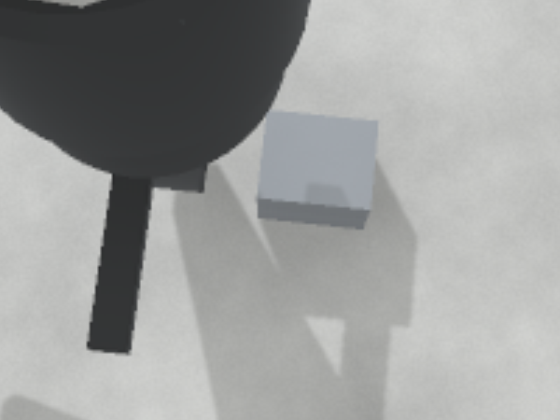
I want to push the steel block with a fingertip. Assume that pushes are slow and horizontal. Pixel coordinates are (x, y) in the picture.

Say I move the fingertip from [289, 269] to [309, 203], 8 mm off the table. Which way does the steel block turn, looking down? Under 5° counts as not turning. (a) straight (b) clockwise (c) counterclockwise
a
